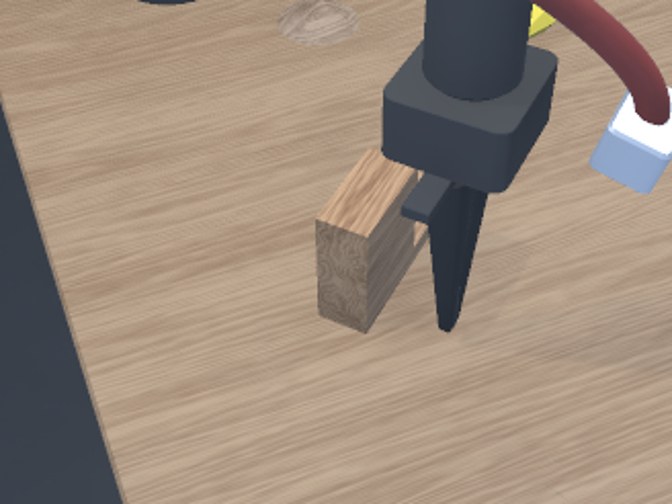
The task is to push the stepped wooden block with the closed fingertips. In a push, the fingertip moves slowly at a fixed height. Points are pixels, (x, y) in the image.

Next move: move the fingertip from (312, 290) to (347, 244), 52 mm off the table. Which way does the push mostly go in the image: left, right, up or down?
up

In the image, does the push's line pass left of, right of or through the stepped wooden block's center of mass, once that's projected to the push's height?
Through it

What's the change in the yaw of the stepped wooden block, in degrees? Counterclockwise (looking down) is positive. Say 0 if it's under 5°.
0
